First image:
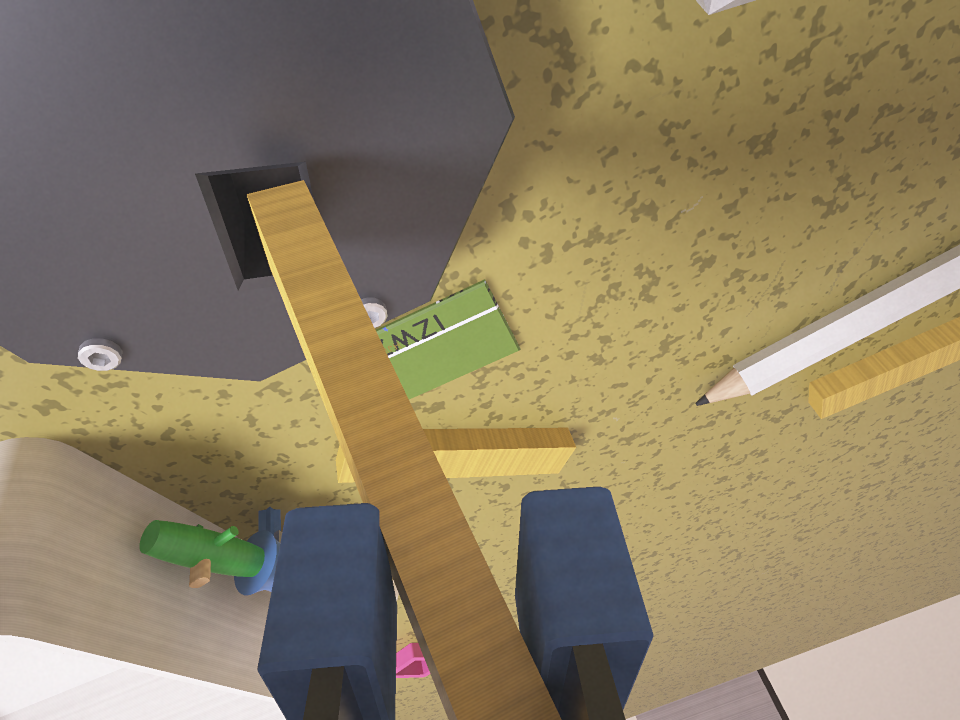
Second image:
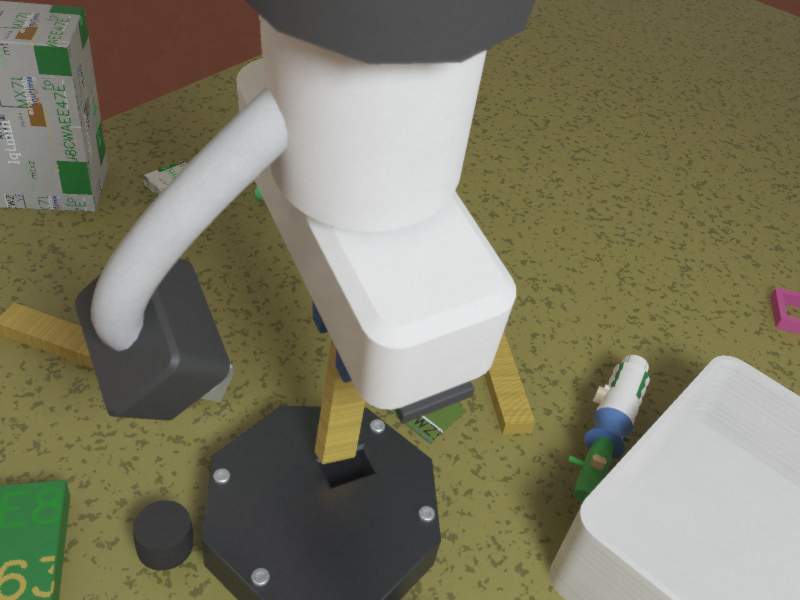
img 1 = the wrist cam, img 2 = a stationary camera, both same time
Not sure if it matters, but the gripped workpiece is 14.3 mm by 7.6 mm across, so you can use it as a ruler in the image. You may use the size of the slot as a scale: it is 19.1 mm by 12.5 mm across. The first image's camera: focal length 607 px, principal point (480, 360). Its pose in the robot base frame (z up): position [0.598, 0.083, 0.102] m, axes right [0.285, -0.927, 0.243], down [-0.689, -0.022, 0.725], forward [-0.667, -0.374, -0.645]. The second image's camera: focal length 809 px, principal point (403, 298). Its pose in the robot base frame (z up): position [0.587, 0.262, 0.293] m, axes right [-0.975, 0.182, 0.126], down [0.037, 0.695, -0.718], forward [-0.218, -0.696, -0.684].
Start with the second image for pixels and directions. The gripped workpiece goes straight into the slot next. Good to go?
Not yet. Tilt the gripped workpiece's rear end 15.2° toward the viewer, pivoting on its tip. Move the gripped workpiece 0.56 cm to the right. Then guide it straight in.
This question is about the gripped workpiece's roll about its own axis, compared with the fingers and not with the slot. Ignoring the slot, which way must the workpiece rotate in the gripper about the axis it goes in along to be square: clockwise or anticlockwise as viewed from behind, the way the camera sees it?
anticlockwise
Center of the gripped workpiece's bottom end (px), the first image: (286, 226)
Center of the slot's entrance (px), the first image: (269, 231)
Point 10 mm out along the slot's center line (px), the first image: (270, 272)
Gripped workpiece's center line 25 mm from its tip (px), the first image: (344, 361)
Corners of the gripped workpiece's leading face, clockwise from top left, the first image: (246, 194), (303, 180), (319, 253), (270, 267)
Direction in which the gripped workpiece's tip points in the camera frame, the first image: [-0.44, -0.77, 0.47]
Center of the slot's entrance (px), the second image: (347, 466)
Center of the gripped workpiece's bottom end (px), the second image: (334, 454)
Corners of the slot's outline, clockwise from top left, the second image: (319, 461), (362, 446), (375, 470), (331, 486)
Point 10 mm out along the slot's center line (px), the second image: (349, 451)
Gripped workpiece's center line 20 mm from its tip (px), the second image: (341, 413)
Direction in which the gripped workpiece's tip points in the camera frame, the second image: [-0.17, 0.87, 0.47]
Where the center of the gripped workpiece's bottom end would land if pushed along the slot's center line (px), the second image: (333, 463)
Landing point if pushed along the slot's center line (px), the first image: (284, 203)
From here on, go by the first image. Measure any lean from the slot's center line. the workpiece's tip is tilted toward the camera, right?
yes
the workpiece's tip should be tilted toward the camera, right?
no
